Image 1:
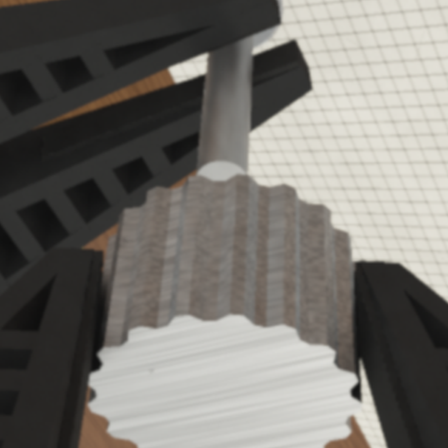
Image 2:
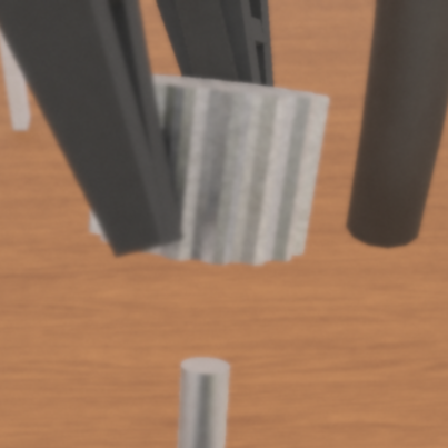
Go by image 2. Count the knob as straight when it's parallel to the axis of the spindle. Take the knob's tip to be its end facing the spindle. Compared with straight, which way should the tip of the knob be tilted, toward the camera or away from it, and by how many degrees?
Toward the camera, 1.7°
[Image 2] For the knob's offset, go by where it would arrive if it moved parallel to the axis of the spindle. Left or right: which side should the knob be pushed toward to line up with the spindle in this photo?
right
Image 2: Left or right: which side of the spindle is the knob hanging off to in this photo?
left
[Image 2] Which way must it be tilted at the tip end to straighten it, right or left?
right
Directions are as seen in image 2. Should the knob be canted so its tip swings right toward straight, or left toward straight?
Right
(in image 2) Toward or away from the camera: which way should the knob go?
Toward the camera
